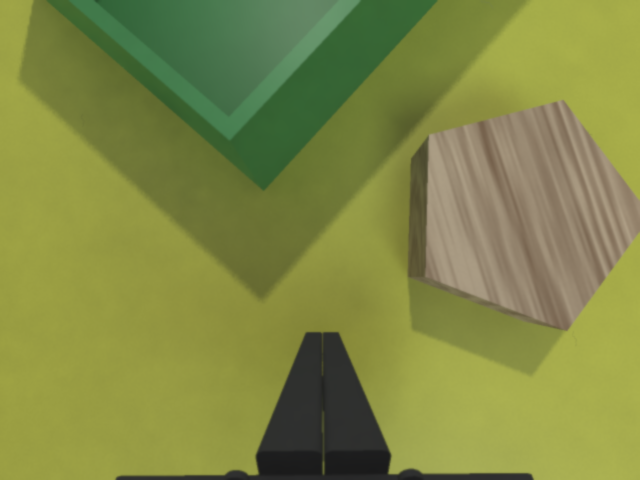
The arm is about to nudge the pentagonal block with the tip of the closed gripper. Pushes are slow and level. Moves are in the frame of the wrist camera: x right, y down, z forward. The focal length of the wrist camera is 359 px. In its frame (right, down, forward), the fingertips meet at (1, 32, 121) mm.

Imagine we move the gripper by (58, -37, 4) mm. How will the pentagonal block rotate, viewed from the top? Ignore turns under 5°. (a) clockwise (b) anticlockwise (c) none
c

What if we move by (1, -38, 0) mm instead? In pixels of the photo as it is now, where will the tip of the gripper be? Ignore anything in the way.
(324, 223)
